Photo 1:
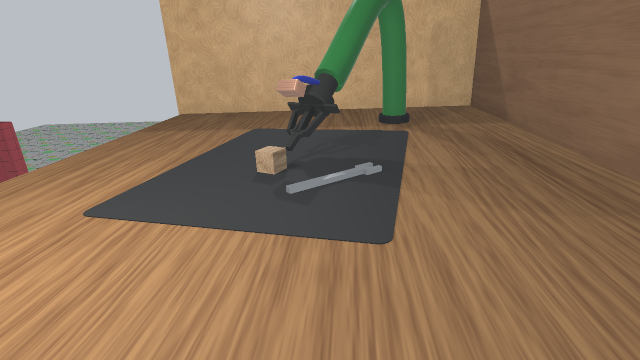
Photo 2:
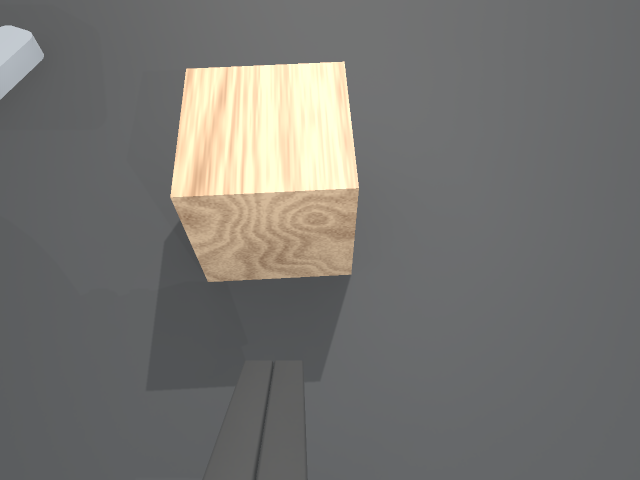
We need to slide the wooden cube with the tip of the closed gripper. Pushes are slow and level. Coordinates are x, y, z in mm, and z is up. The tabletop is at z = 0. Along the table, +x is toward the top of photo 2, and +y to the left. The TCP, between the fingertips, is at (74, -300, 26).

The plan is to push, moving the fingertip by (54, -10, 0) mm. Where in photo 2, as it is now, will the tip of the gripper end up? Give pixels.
(323, 168)

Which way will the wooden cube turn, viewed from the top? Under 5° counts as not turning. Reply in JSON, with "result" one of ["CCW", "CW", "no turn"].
{"result": "CCW"}
